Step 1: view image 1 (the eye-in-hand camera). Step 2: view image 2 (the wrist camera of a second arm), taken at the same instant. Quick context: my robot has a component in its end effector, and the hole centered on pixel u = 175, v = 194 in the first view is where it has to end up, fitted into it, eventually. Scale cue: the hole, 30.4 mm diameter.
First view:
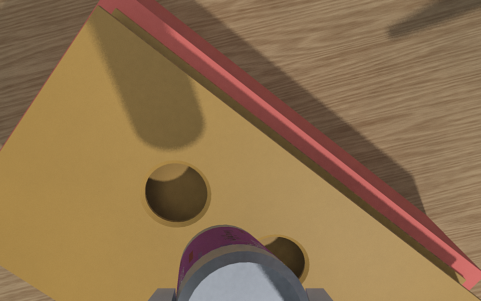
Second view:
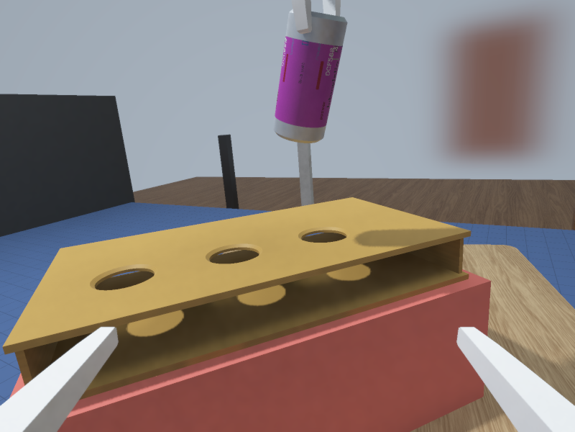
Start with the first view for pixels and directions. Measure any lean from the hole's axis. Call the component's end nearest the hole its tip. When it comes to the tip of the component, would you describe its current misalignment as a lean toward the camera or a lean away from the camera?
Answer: Away
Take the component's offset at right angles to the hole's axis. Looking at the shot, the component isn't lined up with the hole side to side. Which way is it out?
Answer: Right
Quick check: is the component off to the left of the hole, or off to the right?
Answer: It's off to the right.
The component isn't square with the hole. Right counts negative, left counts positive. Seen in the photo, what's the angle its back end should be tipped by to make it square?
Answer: 2°
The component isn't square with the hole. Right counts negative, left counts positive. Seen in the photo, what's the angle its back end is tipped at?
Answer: -2°
